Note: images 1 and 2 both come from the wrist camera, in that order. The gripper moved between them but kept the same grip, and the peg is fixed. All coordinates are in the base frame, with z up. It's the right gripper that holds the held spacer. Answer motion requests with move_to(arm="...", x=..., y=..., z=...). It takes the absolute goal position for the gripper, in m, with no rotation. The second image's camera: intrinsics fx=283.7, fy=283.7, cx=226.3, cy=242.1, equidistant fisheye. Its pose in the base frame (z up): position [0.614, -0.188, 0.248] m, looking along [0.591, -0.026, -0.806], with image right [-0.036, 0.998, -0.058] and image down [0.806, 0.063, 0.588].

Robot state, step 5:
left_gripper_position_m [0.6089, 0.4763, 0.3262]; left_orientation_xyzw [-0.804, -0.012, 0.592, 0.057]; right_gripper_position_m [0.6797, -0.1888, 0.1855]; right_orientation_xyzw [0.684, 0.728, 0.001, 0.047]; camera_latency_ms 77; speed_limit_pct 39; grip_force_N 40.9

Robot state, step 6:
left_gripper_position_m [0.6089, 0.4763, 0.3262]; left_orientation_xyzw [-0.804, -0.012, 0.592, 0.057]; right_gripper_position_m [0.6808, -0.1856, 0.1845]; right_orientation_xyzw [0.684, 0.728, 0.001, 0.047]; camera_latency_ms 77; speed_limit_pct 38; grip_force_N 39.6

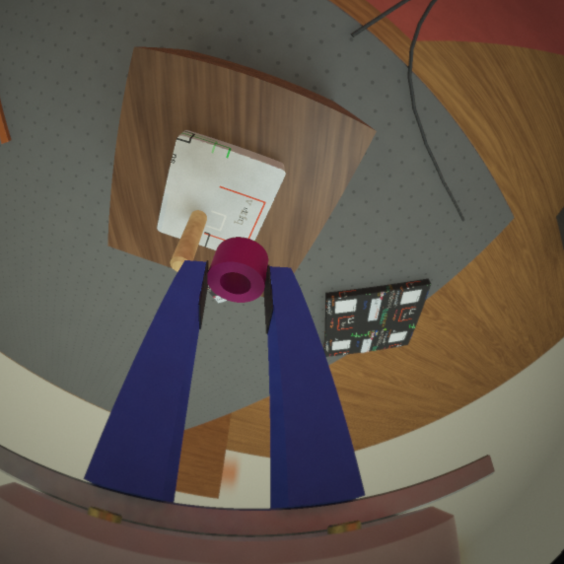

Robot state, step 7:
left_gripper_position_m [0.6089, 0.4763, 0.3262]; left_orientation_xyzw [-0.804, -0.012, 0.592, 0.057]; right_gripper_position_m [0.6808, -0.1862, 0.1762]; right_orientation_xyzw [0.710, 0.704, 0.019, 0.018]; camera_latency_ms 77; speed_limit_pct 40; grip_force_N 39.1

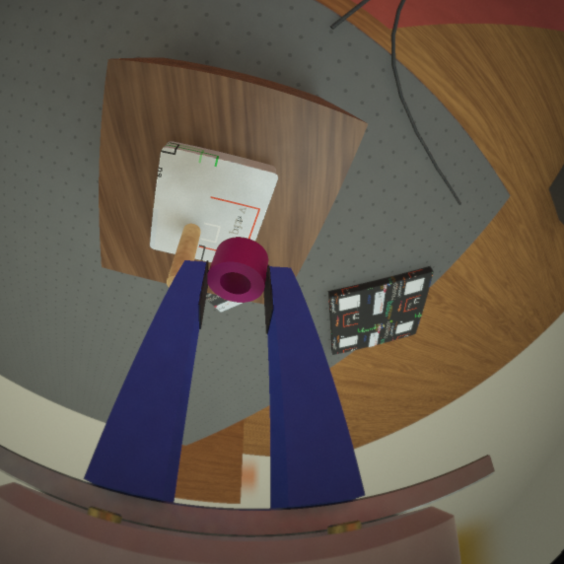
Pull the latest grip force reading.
39.1 N

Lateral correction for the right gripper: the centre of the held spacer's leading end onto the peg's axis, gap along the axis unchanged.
move_to(arm="right", x=0.7020, y=-0.2128, z=0.1762)

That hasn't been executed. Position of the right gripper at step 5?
[0.6797, -0.1888, 0.1855]
